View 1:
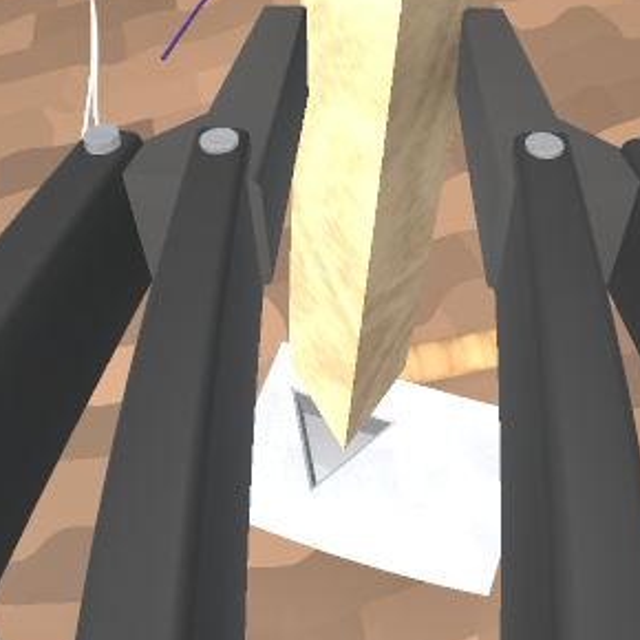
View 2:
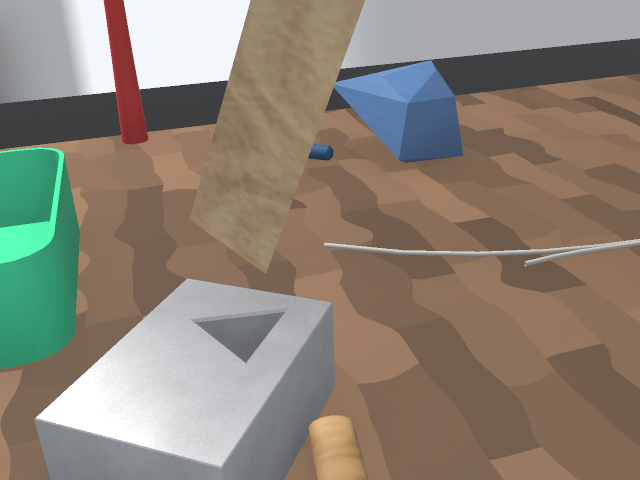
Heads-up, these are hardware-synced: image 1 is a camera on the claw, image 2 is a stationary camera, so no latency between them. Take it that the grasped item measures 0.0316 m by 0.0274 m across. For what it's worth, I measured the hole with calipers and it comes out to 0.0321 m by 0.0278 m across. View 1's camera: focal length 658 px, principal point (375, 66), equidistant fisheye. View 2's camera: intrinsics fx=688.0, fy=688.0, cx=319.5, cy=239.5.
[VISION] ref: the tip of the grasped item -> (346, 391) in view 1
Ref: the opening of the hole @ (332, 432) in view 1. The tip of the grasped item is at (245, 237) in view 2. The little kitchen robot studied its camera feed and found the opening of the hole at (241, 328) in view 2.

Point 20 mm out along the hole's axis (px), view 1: (330, 420)
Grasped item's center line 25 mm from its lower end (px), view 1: (353, 333)
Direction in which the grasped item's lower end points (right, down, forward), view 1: [-0.10, 0.89, 0.45]
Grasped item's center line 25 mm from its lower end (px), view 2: (267, 170)
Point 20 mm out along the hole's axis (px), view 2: (237, 278)
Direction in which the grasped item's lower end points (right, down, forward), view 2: [-0.32, 0.81, 0.50]
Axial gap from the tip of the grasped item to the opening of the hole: 0.0373 m
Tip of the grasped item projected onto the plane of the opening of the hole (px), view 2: (253, 336)
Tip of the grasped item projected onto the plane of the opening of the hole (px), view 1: (348, 418)
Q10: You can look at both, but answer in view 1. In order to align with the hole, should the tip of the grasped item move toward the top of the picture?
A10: No
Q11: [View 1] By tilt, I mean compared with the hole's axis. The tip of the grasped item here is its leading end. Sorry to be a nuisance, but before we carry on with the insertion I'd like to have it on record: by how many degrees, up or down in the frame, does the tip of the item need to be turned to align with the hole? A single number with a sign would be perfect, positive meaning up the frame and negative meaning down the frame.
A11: +21°
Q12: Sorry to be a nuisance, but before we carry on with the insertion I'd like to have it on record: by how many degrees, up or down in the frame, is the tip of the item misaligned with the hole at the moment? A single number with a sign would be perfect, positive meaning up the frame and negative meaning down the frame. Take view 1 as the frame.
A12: -21°
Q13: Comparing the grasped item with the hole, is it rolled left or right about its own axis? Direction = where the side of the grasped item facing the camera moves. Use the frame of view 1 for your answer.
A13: Right
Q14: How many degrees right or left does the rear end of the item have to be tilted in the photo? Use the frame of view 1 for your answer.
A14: 4° left.
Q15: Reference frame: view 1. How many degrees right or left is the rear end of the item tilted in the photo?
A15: 4° right.
